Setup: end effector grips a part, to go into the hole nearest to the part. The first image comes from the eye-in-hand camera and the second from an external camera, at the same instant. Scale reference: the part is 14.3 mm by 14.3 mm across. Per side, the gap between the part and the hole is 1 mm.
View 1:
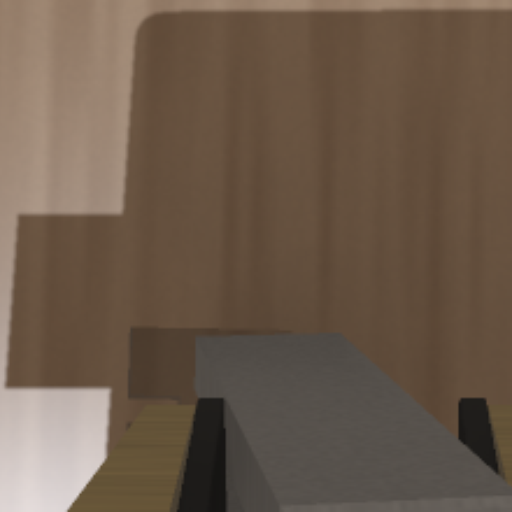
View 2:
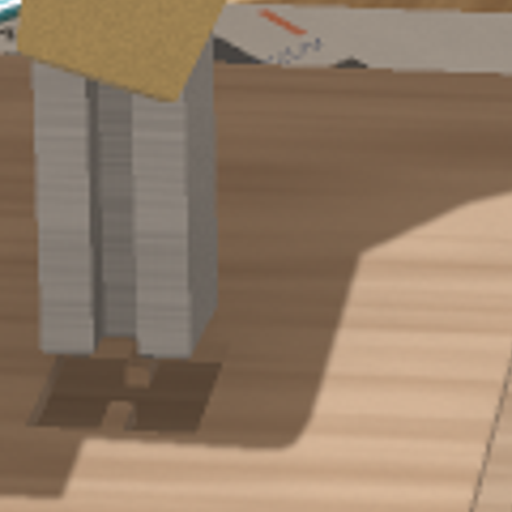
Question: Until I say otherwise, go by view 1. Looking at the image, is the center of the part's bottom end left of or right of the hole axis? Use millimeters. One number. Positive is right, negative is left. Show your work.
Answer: Tip at [267, 408], hole at [209, 412]
Gap along the axis ≈ 2.3 mm
Pushed straight in, it lands at [268, 403]
Its miss has a component of 59.1 px right
Scale that way ≈ 10.03 px/mm
Offset = 59.1 / 10.03 = 5.9 mm
So: +5.9
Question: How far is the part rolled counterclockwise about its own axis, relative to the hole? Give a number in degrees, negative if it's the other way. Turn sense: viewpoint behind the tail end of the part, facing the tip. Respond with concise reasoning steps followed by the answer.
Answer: Across its tip, its midline runs from [199, 410] to [333, 405]
Matched to the hole, that would run from [199, 409] to [333, 407]
So it's rolled about 1° counterclockwise
So: +1
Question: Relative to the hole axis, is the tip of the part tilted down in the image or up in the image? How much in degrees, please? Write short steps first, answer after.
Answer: Tip at [267, 408]
30 mm back along its center line: [314, 484]
If it were straight, that would be at [248, 483]
The difference has a component of 2.9 px down in the image
At about 13.09 px/mm, that's 2.9 / 13.09 = 0.2 mm
Its tail end leans asin(0.2 / 30) = 0° that way
So: 0°
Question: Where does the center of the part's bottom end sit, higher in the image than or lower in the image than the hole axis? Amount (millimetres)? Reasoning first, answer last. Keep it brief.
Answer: Tip at [267, 408], hole at [209, 412]
Gap along the axis ≈ 2.3 mm
Pushed straight in, it lands at [268, 403]
Its miss has a component of 8.5 px up in the image
Scale that way ≈ 10.29 px/mm
Offset = 8.5 / 10.29 = 0.8 mm
So: Higher, 0.8 mm
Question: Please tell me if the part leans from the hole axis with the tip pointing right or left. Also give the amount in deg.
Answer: Left, 10°
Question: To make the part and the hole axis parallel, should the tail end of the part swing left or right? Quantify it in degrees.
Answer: Left, 10°
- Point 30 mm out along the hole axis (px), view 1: [176, 486]
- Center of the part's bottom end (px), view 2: [131, 332]
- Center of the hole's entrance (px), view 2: [129, 384]
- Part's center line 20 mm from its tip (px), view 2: [126, 137]
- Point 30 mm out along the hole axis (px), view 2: [107, 109]
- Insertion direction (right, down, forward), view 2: [-0.01, 0.89, 0.45]
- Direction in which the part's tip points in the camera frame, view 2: [-0.02, 0.96, 0.29]
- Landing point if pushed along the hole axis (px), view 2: [133, 352]
